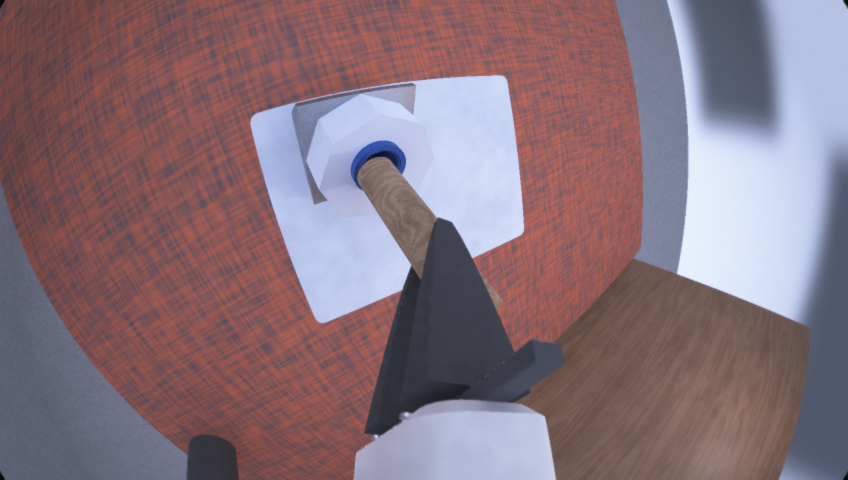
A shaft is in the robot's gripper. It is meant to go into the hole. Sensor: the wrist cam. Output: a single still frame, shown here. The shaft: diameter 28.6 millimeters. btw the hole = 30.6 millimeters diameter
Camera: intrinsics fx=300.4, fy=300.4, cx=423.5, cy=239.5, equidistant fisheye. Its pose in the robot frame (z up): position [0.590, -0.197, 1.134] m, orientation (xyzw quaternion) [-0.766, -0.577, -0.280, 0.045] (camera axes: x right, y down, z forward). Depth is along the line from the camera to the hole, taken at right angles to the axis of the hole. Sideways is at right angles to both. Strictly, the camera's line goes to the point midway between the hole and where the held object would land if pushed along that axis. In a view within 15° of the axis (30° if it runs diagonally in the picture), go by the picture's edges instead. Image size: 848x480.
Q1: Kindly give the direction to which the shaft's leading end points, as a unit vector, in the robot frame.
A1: [-0.52, 0.00, -0.85]

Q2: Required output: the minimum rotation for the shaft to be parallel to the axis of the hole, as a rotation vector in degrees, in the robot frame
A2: [0, 0, 0]

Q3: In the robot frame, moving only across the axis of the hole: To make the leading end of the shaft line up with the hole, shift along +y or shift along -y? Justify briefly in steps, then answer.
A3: Move right ≈ 4.6 mm, along [-0.40, 0.88, 0.25]
Move to the far side ≈ 5.1 mm, along [0.75, 0.47, -0.46]
y: 4.6 × 0.88 + 5.1 × 0.47 = 6.4 mm
=> +y

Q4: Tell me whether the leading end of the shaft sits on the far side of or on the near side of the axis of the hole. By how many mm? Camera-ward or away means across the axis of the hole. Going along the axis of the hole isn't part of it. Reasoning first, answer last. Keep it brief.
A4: Leading end at (375, 173), hole at (380, 169)
Gap along the axis ≈ 5.5 mm
Pushed straight in, it lands at (372, 169)
Its miss has a component of 5.0 px to the near side
Scale that way ≈ 0.97 px/mm
Offset = 5.0 / 0.97 = 5.2 mm
=> near side, 5.2 mm

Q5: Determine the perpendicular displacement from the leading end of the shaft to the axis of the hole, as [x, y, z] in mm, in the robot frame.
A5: [2.0, 6.5, -1.2]
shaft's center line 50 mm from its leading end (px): (407, 218)
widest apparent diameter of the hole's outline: 40 px
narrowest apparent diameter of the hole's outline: 29 px
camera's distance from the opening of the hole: 22.9 cm
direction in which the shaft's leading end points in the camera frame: [-0.50, -0.69, 0.52]
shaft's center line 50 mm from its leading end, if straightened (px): (407, 218)
